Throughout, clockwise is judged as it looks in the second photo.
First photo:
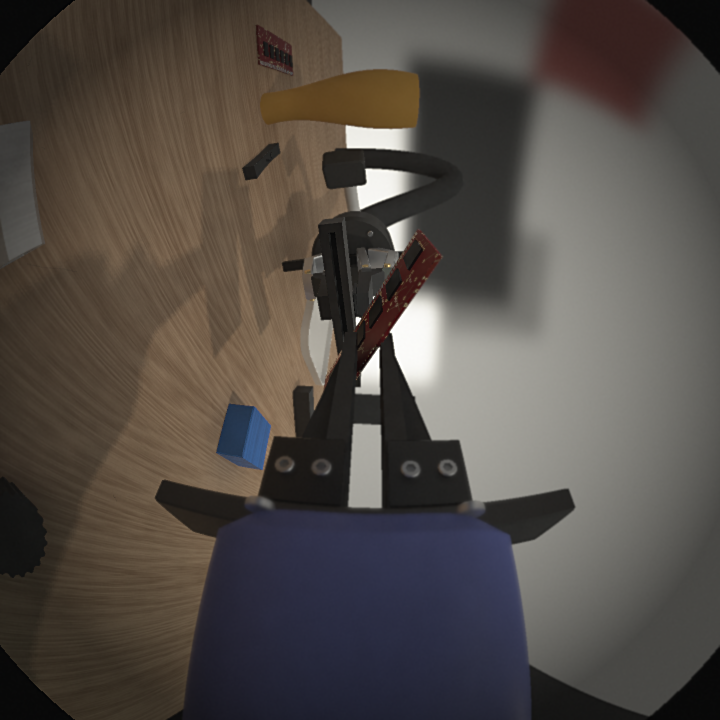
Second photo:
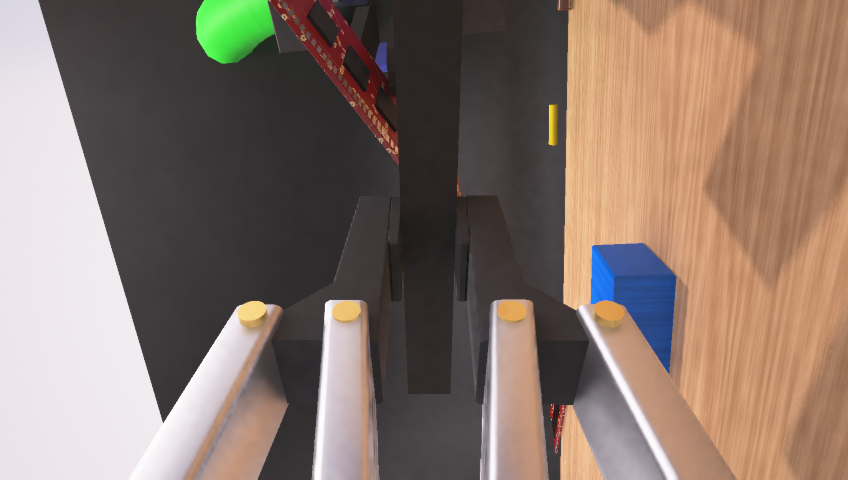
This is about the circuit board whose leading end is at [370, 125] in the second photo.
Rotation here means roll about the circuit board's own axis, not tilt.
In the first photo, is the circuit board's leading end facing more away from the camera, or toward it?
away

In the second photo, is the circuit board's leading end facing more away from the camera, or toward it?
toward

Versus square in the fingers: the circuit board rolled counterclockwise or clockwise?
counterclockwise
